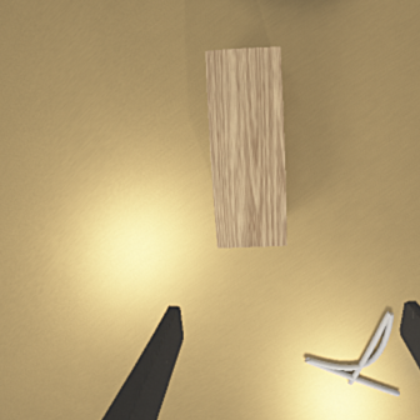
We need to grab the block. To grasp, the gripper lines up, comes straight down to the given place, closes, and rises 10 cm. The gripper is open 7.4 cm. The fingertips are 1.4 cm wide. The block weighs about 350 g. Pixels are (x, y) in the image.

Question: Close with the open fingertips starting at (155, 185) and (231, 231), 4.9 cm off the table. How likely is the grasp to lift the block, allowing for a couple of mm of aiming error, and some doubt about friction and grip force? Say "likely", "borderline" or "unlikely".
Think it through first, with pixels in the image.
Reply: Way in: a finger hits the block at (234, 239).
Answer: unlikely
